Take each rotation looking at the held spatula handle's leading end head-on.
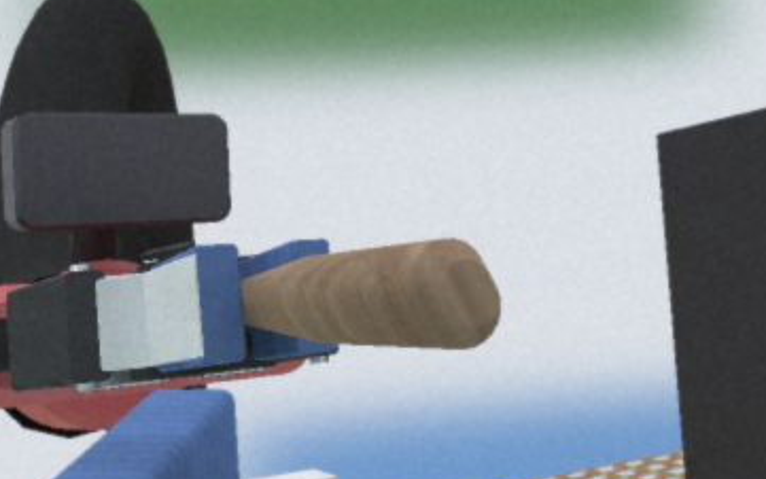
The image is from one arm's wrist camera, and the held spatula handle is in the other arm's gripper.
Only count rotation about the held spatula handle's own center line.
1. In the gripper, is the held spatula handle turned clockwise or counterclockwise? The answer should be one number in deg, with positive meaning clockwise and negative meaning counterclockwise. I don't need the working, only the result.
-27
